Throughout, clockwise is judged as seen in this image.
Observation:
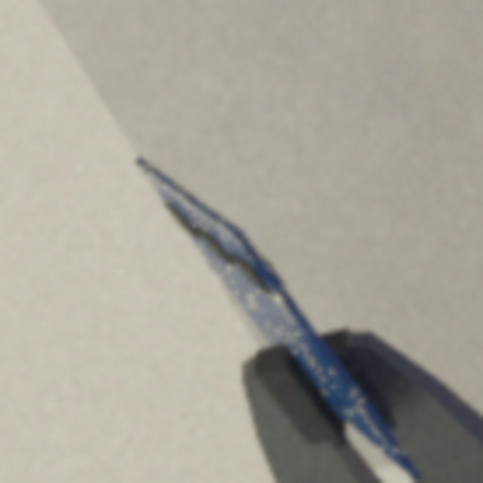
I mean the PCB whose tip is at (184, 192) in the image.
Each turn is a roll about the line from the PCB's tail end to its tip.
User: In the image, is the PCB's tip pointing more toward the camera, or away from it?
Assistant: Toward
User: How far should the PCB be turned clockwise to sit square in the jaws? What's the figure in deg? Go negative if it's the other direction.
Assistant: 30
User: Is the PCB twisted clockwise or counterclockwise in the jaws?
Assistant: Counterclockwise
